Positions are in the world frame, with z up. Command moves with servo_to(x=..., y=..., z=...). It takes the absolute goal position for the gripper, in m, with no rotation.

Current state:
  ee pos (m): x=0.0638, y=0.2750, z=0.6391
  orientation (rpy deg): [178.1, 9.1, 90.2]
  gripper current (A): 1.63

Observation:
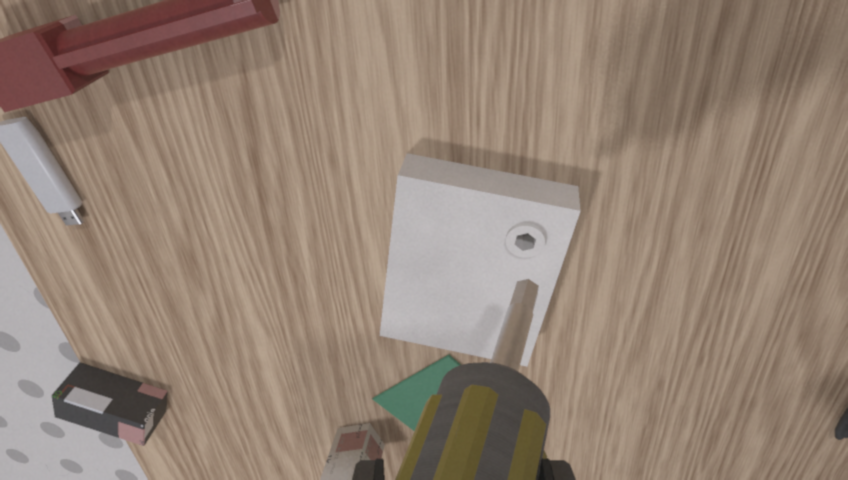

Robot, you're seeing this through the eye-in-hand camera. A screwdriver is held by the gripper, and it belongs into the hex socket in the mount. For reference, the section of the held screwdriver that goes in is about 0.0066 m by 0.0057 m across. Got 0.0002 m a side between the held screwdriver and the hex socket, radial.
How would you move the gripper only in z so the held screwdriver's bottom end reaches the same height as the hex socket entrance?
servo_to(x=0.0638, y=0.2750, z=0.6096)
